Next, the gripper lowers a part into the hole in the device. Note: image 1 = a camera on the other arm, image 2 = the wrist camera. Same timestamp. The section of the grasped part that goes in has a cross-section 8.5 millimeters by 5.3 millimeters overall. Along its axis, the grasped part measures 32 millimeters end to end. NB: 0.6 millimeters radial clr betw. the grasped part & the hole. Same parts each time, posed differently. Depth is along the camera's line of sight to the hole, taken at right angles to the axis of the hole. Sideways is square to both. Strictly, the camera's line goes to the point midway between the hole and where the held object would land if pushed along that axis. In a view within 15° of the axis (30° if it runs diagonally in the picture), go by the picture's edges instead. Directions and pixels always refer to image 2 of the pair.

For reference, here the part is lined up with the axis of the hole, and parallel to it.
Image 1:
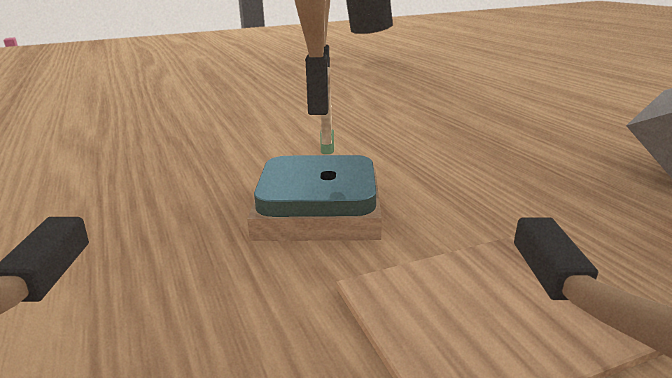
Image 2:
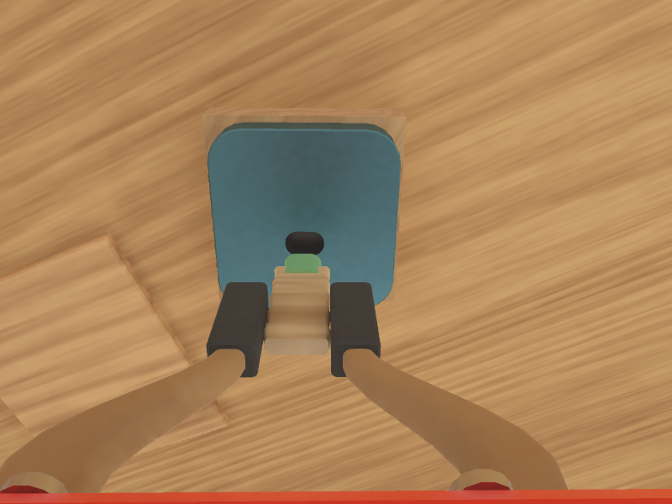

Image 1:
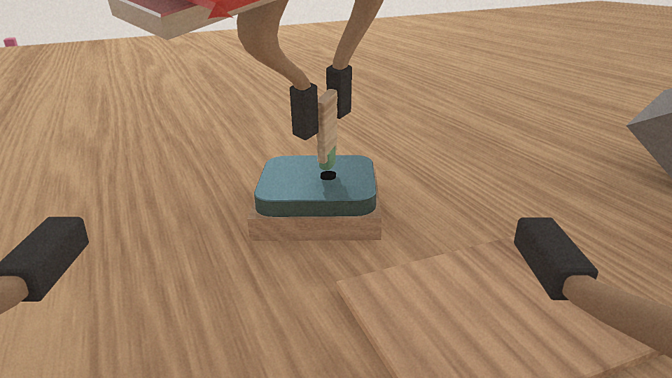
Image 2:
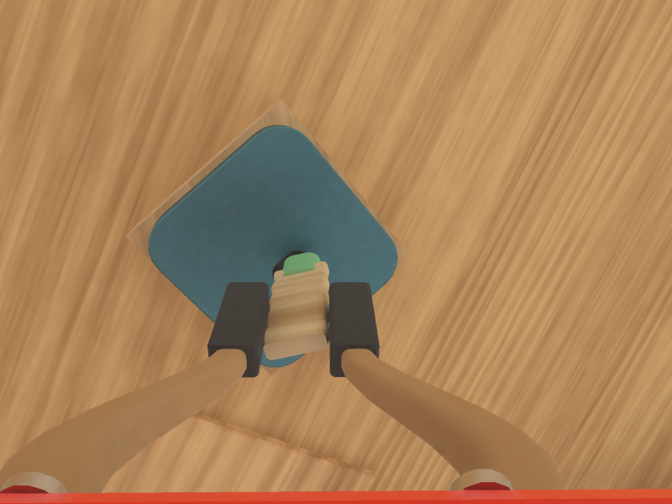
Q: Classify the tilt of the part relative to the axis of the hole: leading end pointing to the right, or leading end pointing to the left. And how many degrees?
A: right, 13 degrees

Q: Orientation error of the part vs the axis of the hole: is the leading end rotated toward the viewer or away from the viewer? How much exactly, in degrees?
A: toward, 6 degrees

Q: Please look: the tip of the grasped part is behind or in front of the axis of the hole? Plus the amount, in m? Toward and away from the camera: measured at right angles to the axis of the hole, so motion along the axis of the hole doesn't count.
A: in front, 0.001 m

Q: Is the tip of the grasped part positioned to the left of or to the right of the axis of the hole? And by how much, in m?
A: right, 0.003 m

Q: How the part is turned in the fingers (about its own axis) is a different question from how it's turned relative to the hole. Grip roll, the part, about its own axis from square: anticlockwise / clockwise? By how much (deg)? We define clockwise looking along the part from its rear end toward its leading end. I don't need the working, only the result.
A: anticlockwise, 14 degrees
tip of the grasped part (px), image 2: (302, 263)

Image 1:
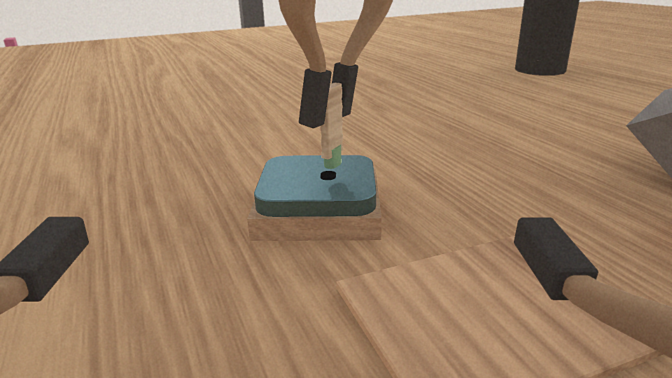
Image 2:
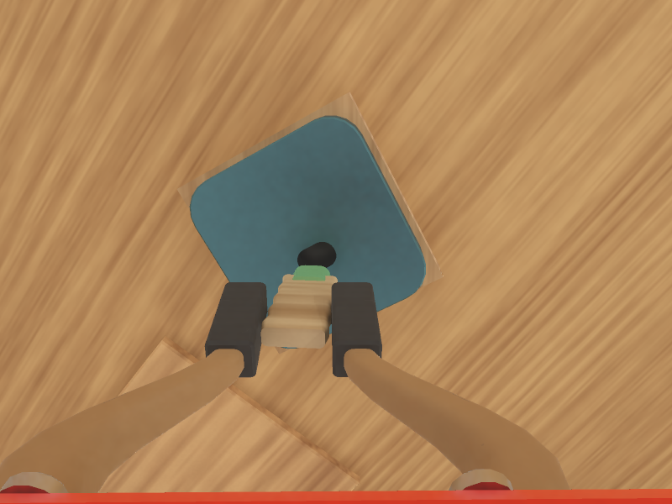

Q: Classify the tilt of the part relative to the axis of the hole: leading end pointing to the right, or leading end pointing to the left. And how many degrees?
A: 0 degrees

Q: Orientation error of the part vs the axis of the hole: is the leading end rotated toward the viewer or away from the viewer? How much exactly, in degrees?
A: 0 degrees

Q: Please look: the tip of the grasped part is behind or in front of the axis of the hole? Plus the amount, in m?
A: behind, 0.003 m

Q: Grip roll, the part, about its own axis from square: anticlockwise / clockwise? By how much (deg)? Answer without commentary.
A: 0 degrees
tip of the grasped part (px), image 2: (312, 275)

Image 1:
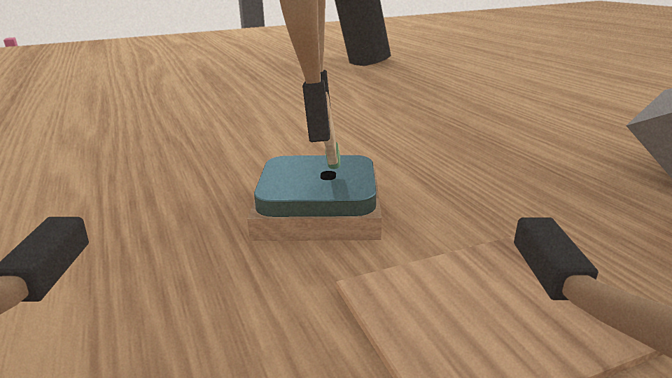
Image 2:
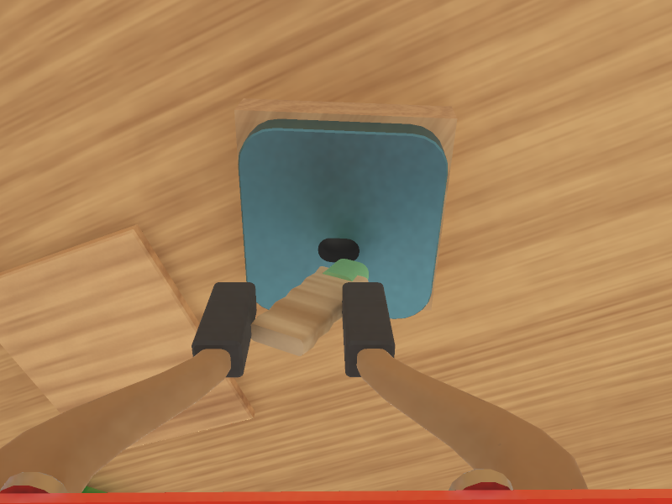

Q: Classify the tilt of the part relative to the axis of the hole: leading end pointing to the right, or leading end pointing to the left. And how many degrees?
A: right, 24 degrees

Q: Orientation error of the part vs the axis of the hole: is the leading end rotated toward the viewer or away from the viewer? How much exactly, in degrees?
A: away, 5 degrees

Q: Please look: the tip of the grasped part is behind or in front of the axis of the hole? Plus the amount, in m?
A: behind, 0.002 m

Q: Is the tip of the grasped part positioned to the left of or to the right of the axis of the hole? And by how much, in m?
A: right, 0.004 m

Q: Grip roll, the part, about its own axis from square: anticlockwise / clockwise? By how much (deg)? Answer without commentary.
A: clockwise, 2 degrees
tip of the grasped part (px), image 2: (352, 270)

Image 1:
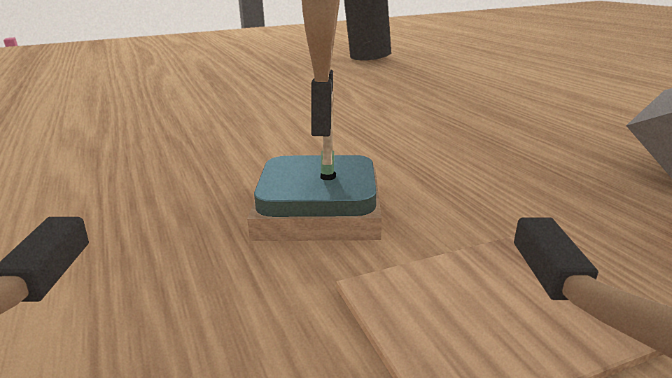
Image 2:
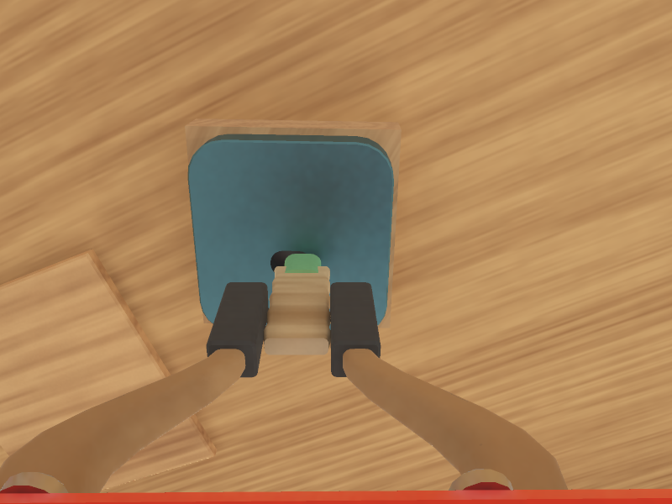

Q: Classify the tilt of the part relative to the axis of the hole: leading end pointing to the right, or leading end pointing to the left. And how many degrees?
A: left, 3 degrees

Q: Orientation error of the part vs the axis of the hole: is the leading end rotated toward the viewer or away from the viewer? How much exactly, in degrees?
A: toward, 2 degrees

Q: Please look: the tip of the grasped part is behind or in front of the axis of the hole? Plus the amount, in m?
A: in front, 0.001 m

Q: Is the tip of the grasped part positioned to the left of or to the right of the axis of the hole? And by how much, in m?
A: right, 0.003 m

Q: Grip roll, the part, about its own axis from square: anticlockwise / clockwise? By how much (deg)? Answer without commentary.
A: 0 degrees
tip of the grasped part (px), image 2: (303, 263)

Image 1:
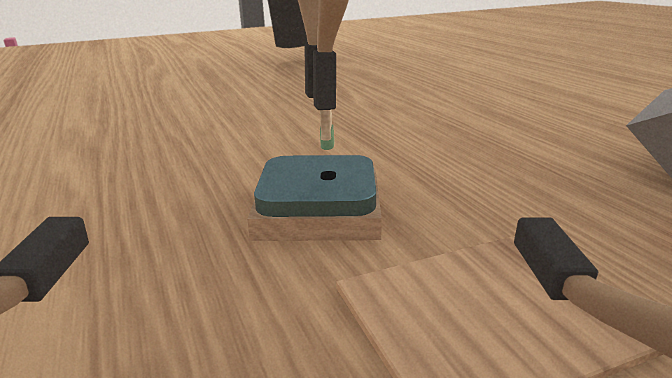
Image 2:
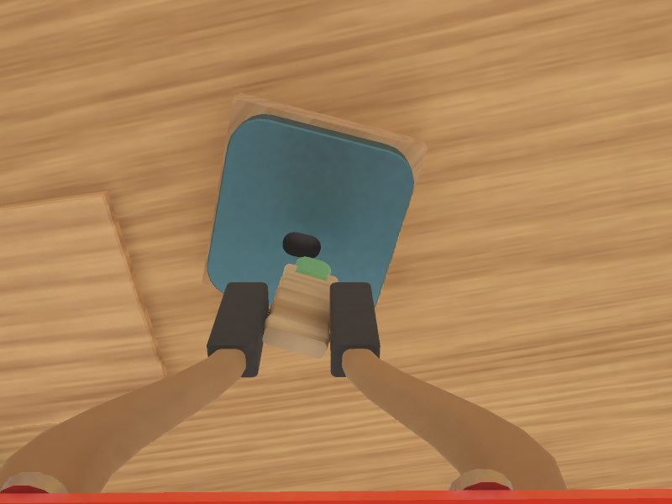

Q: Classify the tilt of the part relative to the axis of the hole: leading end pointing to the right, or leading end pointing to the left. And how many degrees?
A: right, 2 degrees

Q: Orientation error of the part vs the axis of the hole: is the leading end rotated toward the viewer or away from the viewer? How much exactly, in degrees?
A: away, 1 degree

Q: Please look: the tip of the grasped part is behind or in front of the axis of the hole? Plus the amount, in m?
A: 0.000 m

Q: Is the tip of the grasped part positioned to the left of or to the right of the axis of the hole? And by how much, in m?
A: right, 0.004 m

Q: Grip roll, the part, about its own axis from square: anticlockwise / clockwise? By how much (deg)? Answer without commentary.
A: clockwise, 16 degrees
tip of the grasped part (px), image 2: (312, 268)
